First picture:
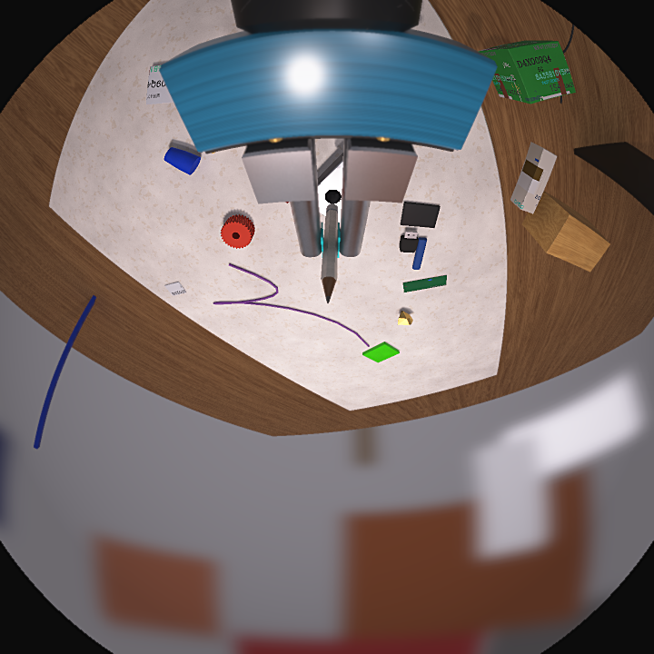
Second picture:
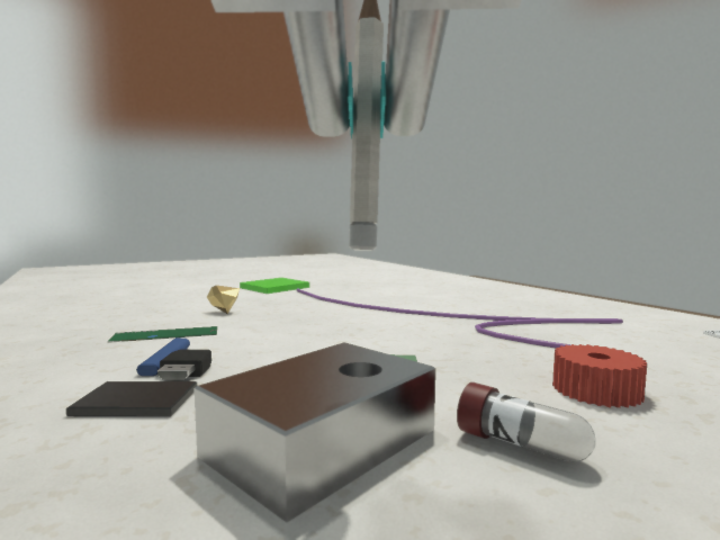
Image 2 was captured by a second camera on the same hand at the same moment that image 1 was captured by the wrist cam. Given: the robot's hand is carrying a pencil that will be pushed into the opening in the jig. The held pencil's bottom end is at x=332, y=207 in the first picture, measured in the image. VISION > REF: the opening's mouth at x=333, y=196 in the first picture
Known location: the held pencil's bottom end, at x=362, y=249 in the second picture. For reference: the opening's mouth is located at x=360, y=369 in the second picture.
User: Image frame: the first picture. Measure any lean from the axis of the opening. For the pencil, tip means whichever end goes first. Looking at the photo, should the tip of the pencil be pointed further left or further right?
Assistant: It should be pointed further left.
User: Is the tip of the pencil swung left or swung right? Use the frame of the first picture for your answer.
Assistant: It's swung right.
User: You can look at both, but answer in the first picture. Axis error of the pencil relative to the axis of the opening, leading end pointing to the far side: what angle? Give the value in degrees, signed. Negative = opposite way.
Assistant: -6.9
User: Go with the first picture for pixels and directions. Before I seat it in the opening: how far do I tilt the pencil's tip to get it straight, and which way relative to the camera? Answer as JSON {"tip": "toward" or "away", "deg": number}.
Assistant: {"tip": "away", "deg": 6.9}
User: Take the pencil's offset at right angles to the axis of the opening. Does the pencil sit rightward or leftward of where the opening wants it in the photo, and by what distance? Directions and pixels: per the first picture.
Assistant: Leftward, 0.7 mm
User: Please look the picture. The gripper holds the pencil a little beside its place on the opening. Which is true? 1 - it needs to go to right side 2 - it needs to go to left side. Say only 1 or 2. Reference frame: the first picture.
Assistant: 1
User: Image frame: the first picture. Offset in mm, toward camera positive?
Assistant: 9.3 mm
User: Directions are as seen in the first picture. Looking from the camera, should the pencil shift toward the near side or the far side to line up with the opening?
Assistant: Far side
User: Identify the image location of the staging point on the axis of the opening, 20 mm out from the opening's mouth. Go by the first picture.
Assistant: x=333, y=205
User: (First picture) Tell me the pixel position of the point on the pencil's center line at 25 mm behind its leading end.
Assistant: x=331, y=227
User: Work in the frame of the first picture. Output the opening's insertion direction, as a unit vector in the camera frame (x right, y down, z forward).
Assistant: [0.02, -0.81, 0.58]
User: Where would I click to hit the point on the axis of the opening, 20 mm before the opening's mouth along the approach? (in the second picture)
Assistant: x=360, y=313
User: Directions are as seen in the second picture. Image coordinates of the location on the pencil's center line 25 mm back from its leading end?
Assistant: x=365, y=171
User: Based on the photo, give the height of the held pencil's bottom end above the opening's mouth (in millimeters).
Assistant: 42.9
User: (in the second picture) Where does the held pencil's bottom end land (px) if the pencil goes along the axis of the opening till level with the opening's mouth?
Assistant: x=362, y=379
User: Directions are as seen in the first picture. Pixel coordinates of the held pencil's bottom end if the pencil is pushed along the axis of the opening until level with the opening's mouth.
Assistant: x=332, y=187
